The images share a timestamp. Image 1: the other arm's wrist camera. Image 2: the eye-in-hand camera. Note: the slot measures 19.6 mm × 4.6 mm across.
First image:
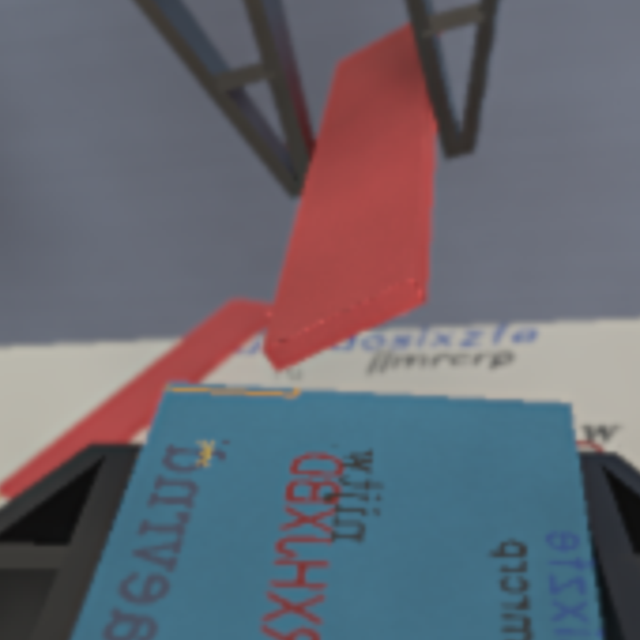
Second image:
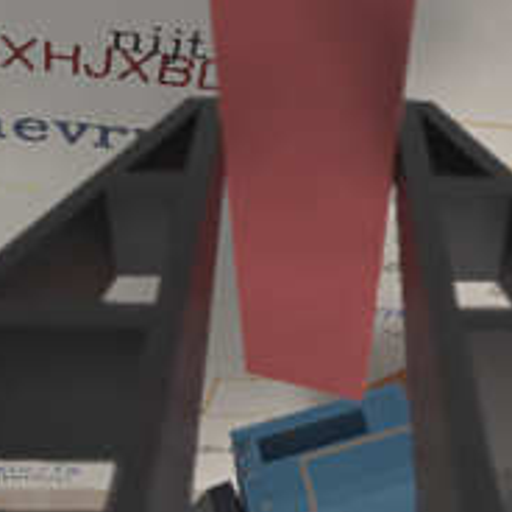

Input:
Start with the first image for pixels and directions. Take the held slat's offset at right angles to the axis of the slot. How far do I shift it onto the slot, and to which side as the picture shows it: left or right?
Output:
2.0 mm to the right

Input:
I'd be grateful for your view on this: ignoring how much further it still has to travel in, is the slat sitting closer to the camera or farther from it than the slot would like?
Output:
closer
